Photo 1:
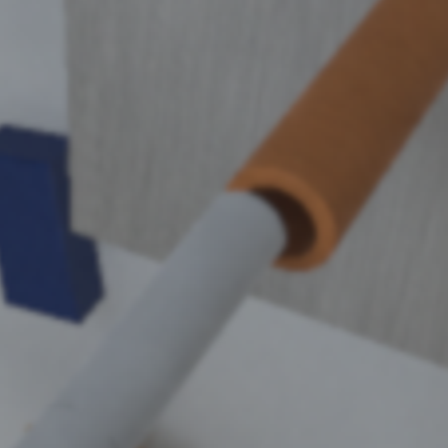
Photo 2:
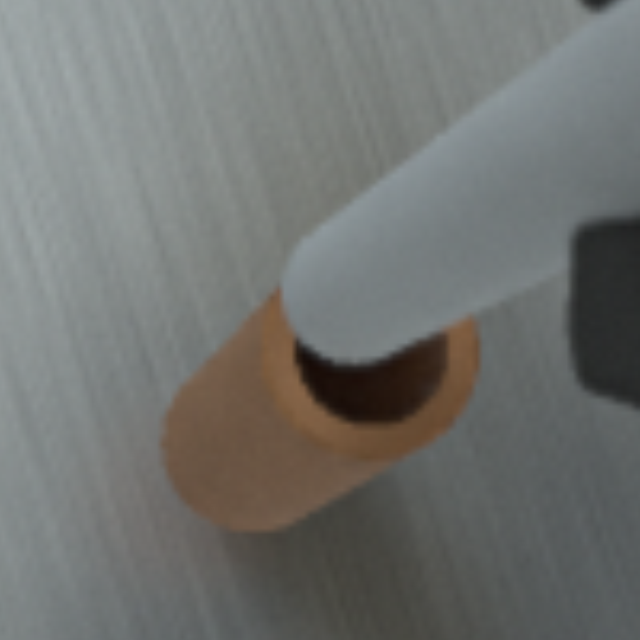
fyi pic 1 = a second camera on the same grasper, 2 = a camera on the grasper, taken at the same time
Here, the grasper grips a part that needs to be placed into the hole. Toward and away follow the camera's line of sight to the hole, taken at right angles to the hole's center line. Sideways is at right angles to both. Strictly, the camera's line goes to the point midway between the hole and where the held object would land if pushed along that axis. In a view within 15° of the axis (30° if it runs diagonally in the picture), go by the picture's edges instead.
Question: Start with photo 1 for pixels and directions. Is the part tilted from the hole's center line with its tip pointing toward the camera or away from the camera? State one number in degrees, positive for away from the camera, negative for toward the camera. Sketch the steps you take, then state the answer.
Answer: If it were straight, the part would be seen about 42° from end-on
It's seen about 45° from end-on
Its rear end leans 45 - 42 = 3° away from the camera, so its tip points toward the camera
=> -3
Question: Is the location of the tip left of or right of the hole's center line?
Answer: left
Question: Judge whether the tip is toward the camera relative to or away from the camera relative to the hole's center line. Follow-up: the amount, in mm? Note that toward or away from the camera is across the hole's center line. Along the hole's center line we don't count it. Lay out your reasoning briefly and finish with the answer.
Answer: Tip at [247, 225], hole at [276, 222]
Gap along the axis ≈ 5.3 mm
Pushed straight in, it lands at [270, 195]
Its miss has a component of 17.0 px toward the camera
Scale that way ≈ 7.83 px/mm
Offset = 17.0 / 7.83 = 2.2 mm
=> toward, 2.2 mm
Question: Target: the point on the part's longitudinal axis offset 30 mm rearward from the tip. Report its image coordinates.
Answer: [84, 436]
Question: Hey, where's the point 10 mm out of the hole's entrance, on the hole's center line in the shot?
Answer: [233, 280]
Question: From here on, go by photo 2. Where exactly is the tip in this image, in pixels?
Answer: [353, 291]
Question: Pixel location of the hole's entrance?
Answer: [371, 350]
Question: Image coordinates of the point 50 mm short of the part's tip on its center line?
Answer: [558, 166]
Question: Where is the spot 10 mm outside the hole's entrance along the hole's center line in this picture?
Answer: [404, 324]
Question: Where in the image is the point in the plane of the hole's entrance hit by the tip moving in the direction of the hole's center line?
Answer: [337, 305]
